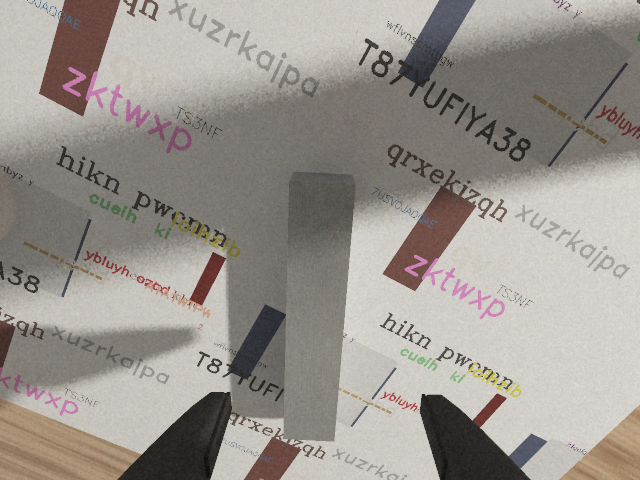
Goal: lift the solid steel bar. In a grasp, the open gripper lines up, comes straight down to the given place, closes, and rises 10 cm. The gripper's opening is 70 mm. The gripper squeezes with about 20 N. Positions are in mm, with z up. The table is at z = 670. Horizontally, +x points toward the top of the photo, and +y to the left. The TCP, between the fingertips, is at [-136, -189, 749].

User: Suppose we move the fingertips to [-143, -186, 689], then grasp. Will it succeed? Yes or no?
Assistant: Yes

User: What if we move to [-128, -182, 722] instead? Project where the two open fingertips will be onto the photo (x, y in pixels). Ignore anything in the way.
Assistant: [227, 339] and [390, 340]

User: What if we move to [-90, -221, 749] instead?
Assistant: [315, 289] and [530, 290]

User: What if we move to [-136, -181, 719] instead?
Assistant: [228, 351] and [385, 352]

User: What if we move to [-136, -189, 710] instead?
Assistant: [251, 339] and [401, 340]
